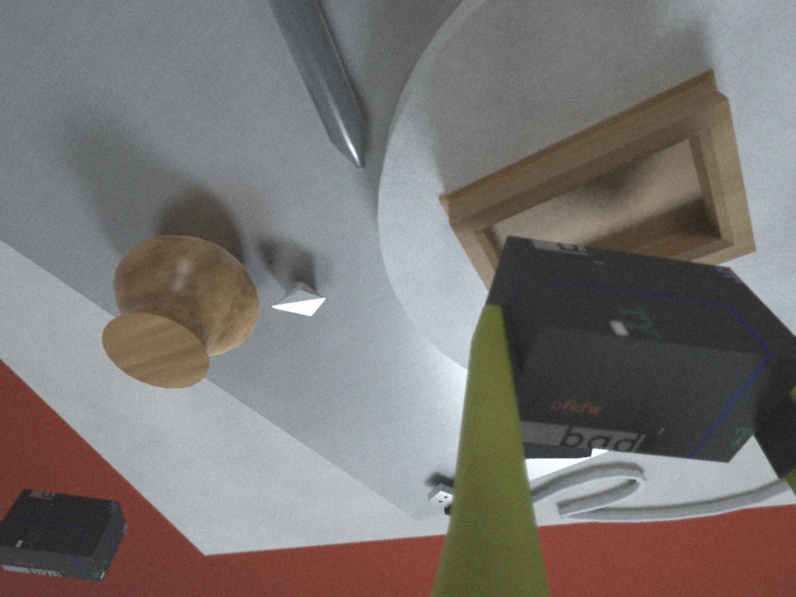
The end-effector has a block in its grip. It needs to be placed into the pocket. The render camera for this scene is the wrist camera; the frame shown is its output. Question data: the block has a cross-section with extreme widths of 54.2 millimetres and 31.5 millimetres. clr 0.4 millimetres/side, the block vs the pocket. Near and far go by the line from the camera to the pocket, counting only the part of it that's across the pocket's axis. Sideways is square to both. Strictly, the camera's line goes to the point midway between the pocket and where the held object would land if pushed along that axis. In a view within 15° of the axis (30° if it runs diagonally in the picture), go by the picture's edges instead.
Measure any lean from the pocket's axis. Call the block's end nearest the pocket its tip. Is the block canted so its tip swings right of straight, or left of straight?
Left
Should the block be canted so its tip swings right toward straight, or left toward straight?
Right
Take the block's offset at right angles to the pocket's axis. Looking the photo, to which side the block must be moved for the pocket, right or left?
Right
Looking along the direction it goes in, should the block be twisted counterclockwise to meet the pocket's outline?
Yes.
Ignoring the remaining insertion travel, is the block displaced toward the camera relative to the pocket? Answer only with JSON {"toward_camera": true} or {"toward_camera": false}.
{"toward_camera": false}
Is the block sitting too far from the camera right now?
Yes
